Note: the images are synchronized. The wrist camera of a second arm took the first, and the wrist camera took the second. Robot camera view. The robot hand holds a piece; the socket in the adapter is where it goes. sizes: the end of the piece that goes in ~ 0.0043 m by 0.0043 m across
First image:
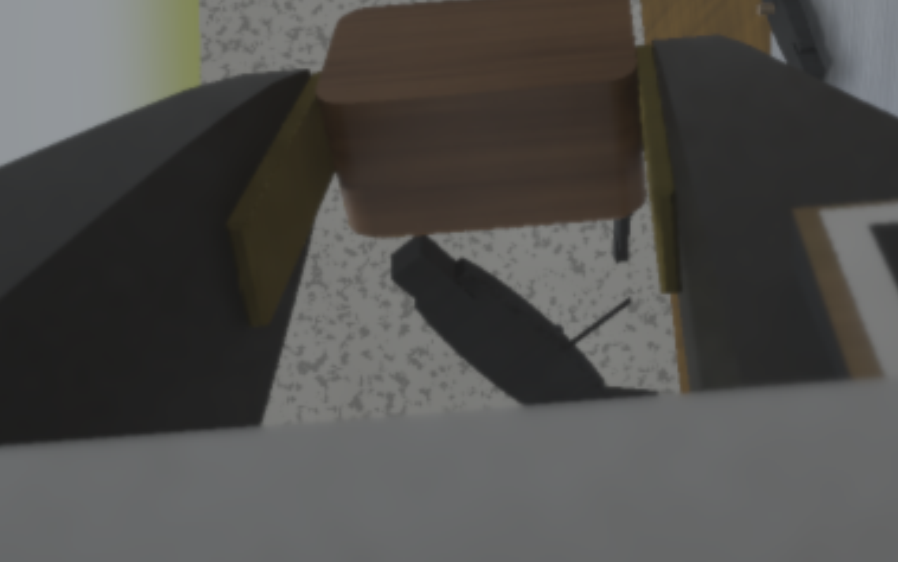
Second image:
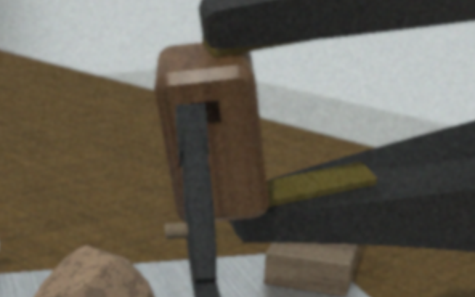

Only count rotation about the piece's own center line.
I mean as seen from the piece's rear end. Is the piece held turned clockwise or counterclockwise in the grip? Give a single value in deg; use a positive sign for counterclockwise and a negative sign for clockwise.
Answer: -10

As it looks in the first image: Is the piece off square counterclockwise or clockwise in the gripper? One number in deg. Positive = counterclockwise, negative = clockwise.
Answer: +10

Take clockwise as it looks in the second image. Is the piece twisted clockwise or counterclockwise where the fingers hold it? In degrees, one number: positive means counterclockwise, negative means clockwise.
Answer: -10

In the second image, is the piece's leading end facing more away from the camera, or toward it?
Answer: Away

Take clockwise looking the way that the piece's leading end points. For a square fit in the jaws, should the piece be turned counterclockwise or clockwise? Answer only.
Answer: Counterclockwise
